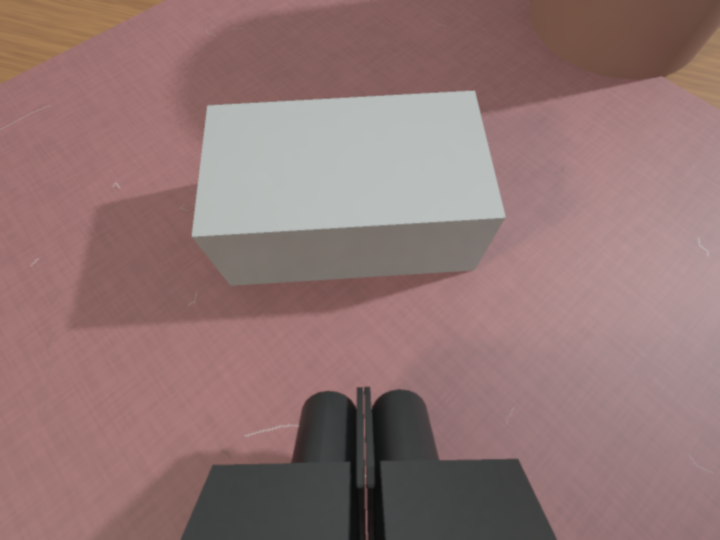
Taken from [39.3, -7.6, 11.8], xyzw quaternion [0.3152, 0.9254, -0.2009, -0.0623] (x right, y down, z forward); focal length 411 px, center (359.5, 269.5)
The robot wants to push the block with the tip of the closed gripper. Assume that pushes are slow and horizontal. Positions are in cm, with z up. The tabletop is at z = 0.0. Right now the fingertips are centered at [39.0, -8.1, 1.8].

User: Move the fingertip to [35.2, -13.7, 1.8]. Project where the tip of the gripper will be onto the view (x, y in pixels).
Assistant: [347, 181]

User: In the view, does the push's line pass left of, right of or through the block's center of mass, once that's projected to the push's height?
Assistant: Through it

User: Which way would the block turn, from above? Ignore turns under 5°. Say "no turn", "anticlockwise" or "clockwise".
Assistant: no turn
